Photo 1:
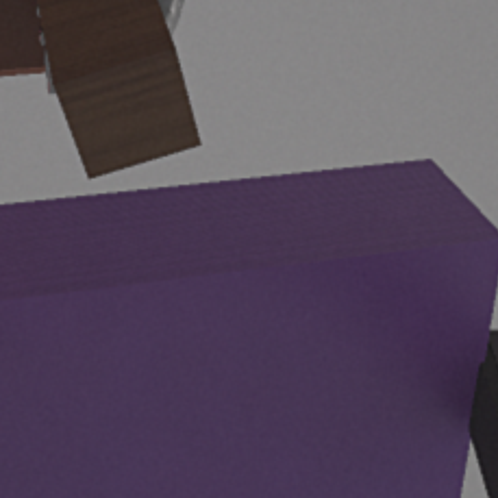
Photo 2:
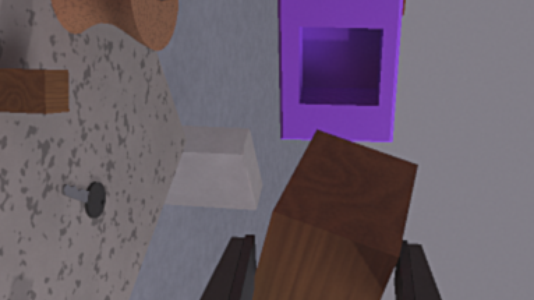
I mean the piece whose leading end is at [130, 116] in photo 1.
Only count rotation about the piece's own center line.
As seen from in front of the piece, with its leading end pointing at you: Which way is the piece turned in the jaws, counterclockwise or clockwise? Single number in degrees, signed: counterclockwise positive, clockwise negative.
14

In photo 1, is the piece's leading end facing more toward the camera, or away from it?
toward
